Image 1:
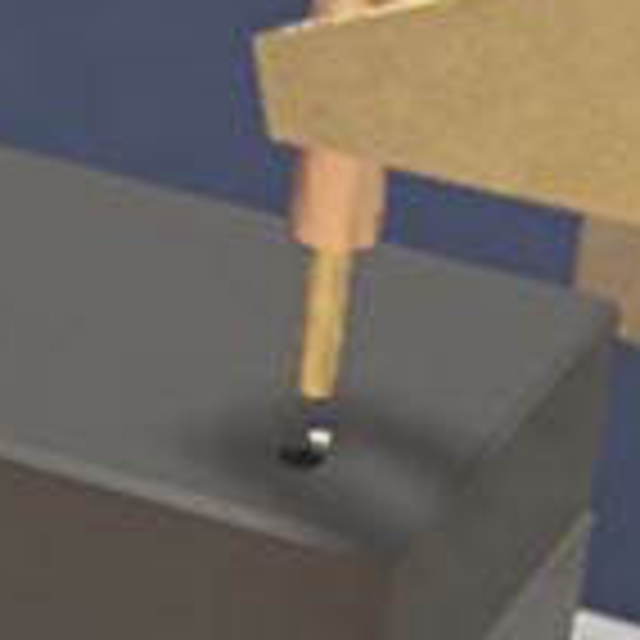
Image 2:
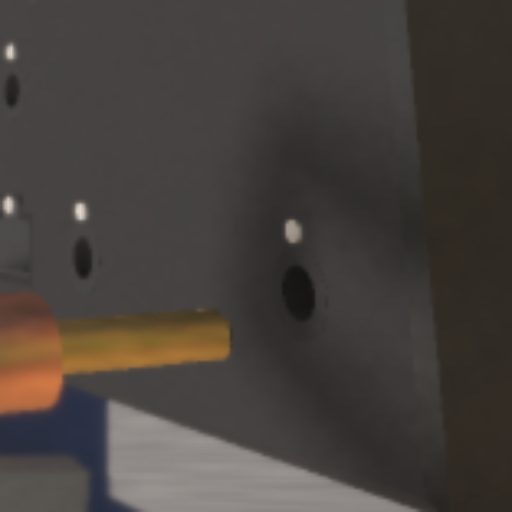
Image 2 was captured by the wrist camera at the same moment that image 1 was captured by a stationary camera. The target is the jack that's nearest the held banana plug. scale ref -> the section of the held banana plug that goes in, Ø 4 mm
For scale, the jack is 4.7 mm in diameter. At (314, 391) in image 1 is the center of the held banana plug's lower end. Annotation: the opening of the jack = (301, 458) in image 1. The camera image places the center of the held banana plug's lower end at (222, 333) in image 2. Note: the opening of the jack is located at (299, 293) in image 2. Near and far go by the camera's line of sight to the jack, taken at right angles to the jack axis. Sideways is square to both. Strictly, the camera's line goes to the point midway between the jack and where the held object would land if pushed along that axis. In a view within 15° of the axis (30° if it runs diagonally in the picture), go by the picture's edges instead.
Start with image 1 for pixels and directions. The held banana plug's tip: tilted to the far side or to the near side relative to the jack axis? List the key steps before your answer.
Tip at (314, 391)
20 mm back along its center line: (336, 210)
If it were straight, that would be at (337, 202)
The difference has a component of 7.1 px to the near side
At about 3.83 px/mm, that's 7.1 / 3.83 = 1.9 mm
Its tail end leans asin(1.9 / 20) = 5° that way, so its tip points to the far side
Final answer: Far side
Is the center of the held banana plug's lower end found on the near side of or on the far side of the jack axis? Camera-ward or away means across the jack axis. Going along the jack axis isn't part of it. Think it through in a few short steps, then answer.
Image 1: tip at (314, 391), jack at (301, 458)
Image 2: tip at (222, 333), jack at (299, 293)
Let g be the gap along the axis, d the offset away from image 1's camera, and s the offset to the right in image 1
s ≈ 0.5 mm
In image 1 it looks 6.7 mm out along the axis: 0.9 g + 0.44 d = 6.7
In image 2 it looks 3.4 mm across the axis (down is positive): -0.97 d - 0.26 s = 3.4
Solving: g = 9.2 mm, d = -3.6 mm
Final answer: Near side
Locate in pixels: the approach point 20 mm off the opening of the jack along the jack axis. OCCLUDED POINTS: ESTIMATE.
(323, 276)
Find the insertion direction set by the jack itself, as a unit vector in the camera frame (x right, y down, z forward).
[-0.09, 0.91, 0.40]
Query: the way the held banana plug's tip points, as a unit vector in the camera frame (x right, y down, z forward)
[-0.08, 0.87, 0.49]
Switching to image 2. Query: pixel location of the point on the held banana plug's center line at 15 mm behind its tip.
(69, 346)
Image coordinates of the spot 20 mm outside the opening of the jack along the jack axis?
(101, 284)
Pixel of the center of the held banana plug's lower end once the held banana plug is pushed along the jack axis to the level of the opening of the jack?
(313, 336)
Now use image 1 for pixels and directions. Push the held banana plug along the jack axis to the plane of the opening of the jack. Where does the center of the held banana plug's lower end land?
(304, 475)
